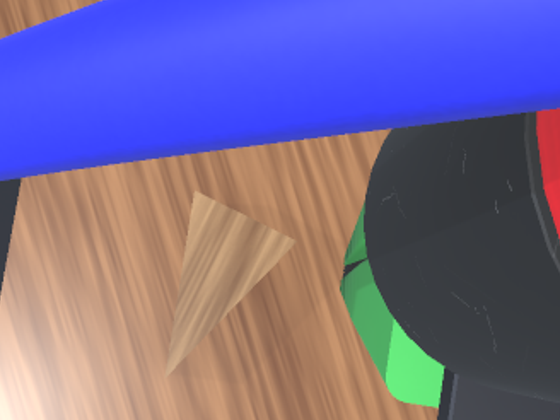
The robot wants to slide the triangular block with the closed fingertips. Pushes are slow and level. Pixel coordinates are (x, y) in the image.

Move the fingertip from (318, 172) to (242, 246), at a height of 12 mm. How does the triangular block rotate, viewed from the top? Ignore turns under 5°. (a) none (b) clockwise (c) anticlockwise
a
